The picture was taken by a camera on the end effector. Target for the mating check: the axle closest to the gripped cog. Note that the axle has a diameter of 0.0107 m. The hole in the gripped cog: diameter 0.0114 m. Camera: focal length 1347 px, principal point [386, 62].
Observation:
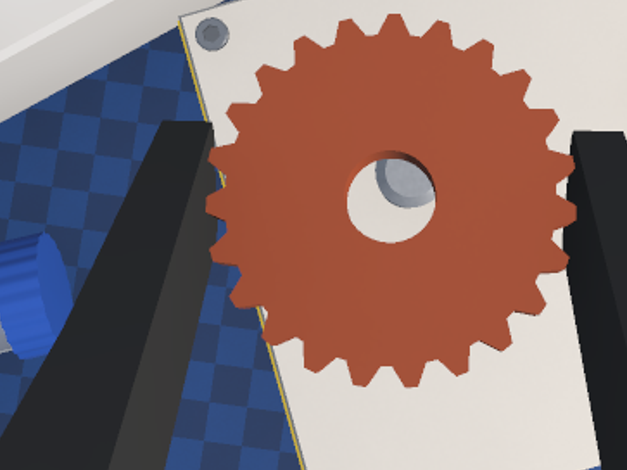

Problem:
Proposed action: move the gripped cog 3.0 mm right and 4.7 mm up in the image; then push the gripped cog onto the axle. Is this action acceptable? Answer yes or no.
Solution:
No. Tilt the gripped cog's upper end 5° down in the image, pivoting on its lower end. Then make that move, and slide it straight on.
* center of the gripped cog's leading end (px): [391, 202]
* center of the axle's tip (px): [411, 171]
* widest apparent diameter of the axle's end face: 52 px
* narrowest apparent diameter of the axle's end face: 52 px
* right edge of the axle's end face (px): [437, 171]
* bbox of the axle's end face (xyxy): [385, 145, 437, 197]
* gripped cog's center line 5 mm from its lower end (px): [390, 198]
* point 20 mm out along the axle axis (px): [413, 166]
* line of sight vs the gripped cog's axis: 6°
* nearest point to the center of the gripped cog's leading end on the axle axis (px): [414, 165]
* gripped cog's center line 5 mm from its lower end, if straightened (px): [391, 202]
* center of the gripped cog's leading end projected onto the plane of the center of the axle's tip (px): [391, 203]
